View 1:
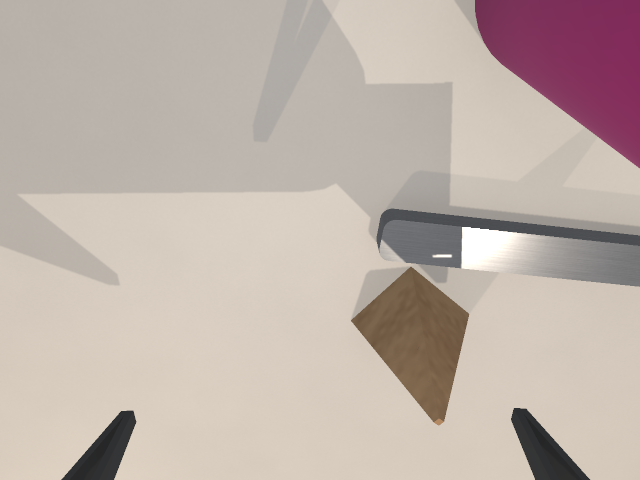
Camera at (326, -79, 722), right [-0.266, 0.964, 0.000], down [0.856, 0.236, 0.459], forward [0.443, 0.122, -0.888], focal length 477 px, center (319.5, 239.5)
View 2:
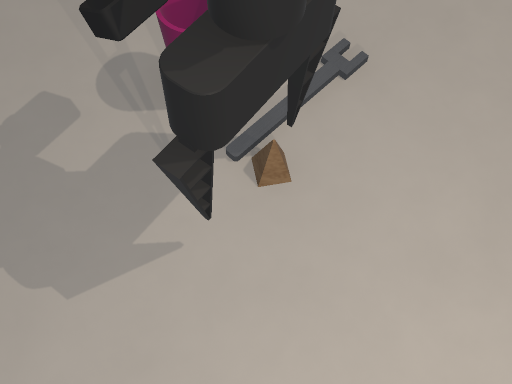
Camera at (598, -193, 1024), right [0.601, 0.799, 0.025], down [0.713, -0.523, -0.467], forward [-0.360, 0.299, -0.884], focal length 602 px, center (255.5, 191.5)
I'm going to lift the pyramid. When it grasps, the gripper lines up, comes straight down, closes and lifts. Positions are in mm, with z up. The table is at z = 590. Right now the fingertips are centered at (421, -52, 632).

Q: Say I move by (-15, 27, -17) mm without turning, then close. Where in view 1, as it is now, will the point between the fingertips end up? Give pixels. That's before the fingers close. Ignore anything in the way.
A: (425, 349)

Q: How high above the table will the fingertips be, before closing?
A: 25 mm

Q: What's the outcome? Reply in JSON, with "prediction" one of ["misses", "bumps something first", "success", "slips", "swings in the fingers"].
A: {"prediction": "slips"}
